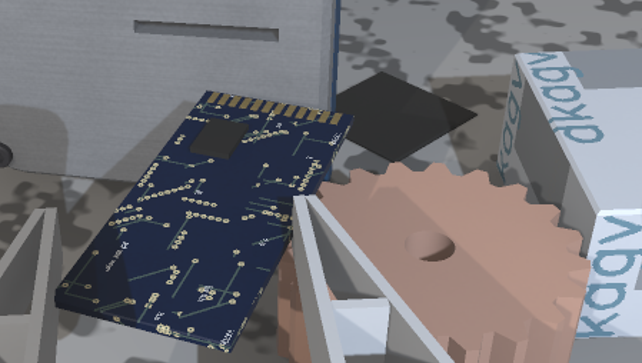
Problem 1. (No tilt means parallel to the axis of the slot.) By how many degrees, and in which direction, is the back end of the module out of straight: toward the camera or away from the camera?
3°, away from the camera
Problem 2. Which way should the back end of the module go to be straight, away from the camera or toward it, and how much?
Toward the camera, 3 degrees.
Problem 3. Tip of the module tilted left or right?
Right
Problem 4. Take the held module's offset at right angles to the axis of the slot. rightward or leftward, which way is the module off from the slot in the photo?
rightward
